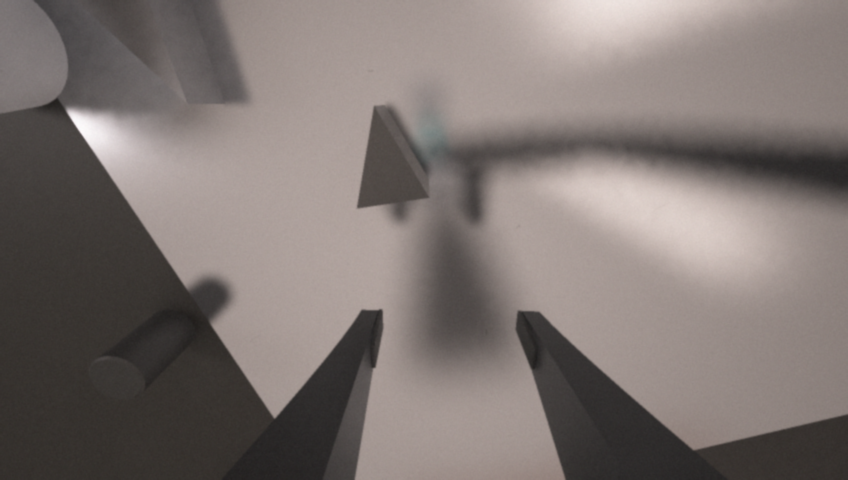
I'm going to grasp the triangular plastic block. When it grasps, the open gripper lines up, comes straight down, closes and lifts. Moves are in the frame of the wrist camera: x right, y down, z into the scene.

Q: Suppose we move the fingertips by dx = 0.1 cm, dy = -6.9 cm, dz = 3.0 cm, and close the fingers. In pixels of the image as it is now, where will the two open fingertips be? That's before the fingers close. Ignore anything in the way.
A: (391, 169) and (502, 170)

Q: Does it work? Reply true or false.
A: false
